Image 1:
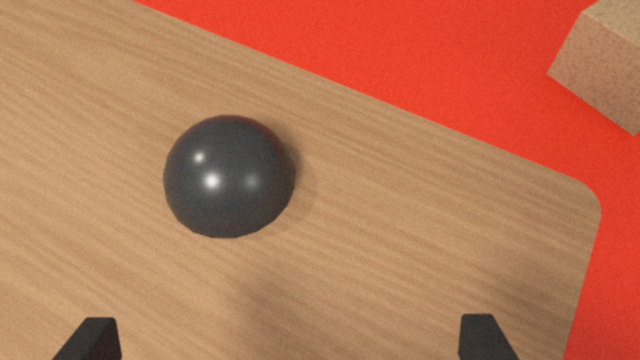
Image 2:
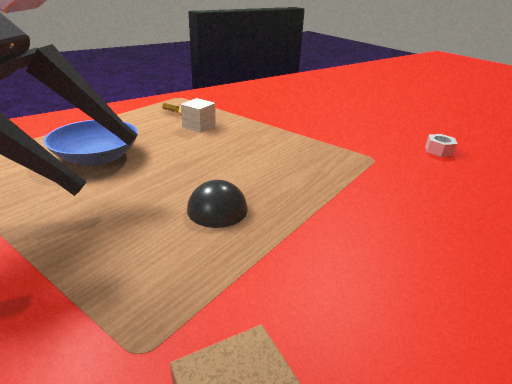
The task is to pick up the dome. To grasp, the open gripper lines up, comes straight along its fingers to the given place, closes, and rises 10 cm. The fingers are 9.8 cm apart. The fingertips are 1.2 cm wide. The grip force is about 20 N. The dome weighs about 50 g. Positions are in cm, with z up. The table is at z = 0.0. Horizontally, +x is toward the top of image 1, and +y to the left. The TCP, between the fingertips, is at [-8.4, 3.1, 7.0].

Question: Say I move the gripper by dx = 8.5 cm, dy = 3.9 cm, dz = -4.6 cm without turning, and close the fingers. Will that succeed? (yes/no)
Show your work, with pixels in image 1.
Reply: Open fingertips: [115, 177] and [323, 175]
Their height above the table: 2.3 cm
Way in: clear.
The fingers overlap it by 0.9 cm from their tips.
They meet a corner or a slope.
That's too steep for friction to hold.
Answer: no

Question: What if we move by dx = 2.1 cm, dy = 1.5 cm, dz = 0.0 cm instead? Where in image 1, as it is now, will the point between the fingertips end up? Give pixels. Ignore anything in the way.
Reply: [245, 266]

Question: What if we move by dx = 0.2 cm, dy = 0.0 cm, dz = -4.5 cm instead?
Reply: [297, 359]

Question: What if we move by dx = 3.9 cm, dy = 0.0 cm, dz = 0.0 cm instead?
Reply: [293, 215]

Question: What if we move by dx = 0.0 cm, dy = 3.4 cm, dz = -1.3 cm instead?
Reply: [182, 346]
